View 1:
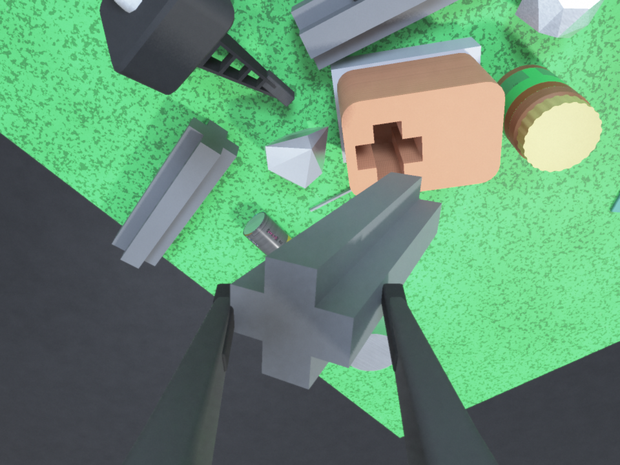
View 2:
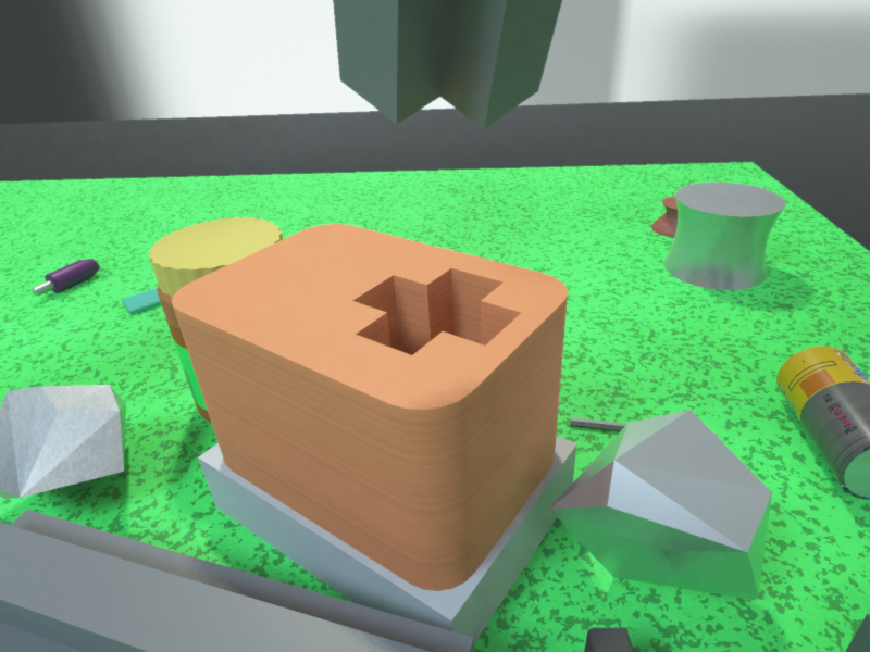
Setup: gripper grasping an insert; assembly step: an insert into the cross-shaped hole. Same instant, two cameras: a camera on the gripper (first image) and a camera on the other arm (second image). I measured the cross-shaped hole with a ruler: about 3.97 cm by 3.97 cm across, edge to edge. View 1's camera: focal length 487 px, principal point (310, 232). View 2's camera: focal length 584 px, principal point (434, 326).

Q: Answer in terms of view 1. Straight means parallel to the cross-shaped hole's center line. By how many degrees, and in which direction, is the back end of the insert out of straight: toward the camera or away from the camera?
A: 24°, toward the camera

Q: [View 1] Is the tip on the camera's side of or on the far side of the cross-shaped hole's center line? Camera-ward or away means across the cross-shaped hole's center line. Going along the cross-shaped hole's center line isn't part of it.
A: Far side

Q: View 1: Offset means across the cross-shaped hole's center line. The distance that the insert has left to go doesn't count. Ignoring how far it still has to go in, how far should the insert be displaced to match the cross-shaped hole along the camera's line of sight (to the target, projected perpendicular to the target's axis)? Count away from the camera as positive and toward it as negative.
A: -4 mm

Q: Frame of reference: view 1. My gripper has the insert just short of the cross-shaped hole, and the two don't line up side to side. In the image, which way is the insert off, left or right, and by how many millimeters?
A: Left, 2 mm

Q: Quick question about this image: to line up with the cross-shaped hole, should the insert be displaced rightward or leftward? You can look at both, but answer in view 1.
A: It should be displaced rightward.

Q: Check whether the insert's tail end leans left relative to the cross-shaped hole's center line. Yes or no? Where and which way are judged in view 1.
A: Yes

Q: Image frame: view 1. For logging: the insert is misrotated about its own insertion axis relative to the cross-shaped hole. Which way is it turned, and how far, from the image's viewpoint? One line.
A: clockwise 9 degrees
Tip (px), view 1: (401, 211)
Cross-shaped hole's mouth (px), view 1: (389, 153)
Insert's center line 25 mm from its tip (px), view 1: (388, 224)
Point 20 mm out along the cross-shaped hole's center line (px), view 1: (393, 169)
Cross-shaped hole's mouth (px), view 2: (434, 306)
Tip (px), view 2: (439, 58)
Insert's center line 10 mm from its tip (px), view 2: (443, 11)
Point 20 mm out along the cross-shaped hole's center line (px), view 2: (429, 231)
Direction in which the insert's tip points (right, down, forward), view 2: [-0.07, 0.49, 0.87]
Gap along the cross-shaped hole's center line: 56 mm
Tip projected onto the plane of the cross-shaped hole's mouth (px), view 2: (449, 299)
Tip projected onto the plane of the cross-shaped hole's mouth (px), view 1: (387, 161)
